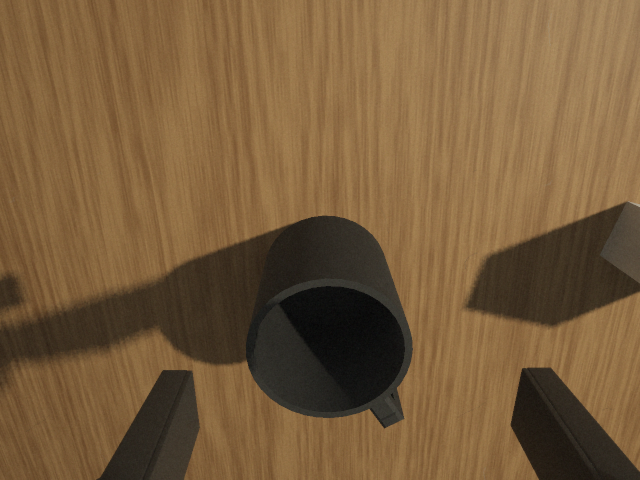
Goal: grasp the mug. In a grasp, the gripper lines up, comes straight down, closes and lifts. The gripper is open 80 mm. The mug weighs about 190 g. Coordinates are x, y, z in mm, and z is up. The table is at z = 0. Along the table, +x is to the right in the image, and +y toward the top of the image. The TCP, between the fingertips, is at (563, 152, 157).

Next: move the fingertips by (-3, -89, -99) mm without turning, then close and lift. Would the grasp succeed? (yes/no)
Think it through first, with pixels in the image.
Open fingertips: (254, 402) and (406, 400)
Their height above the table: 58 mm
Way in: clear.
The fingers overlap it by 21 mm from their tips.
Width at the pads: 16 mm
Once gripped, the pads press on it head-on.
Weight: about 190 g
Center of mass: (332, 309), 47 mm horizontally from the middle of where it's gripped
The pads can hold that.
Answer: yes

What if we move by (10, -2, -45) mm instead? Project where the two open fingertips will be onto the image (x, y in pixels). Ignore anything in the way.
(259, 310) and (491, 309)

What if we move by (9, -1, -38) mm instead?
(251, 319) and (494, 317)
